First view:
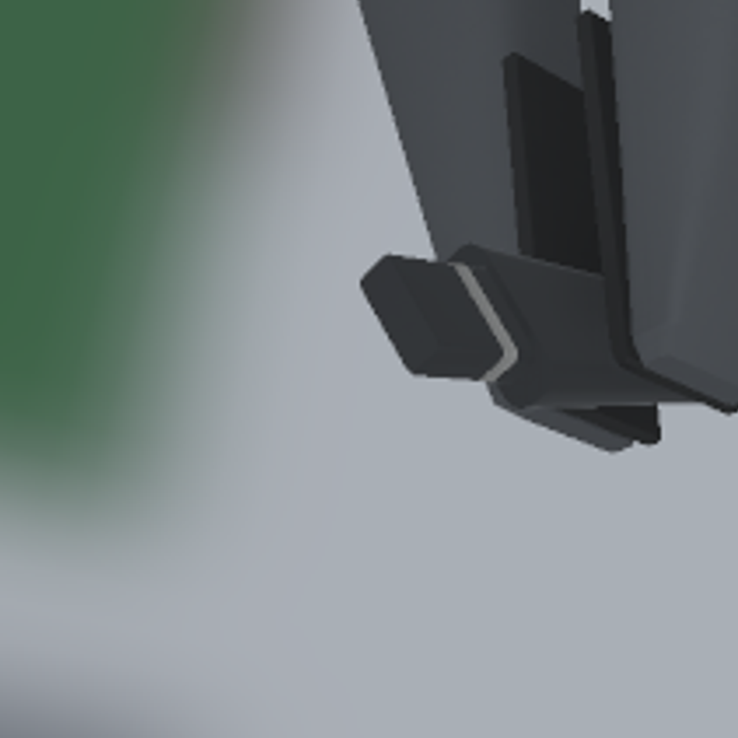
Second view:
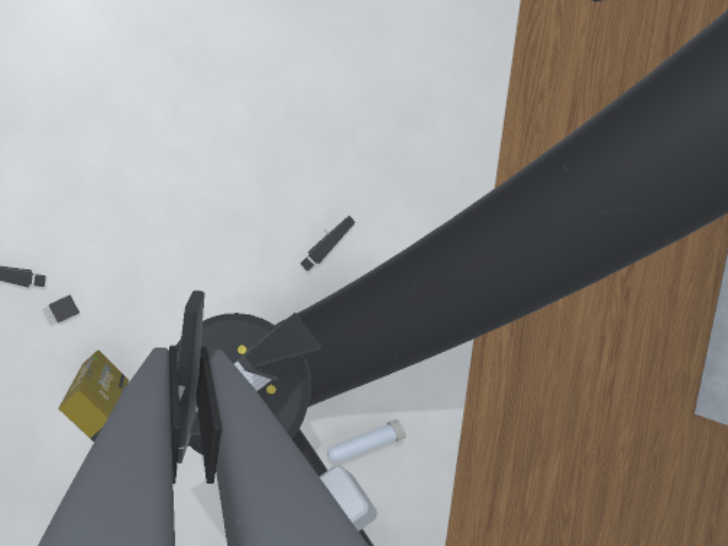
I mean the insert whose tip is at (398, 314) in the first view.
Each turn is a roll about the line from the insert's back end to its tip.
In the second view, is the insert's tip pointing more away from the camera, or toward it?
away
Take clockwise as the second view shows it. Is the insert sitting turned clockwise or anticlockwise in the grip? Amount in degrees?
clockwise, 18 deg
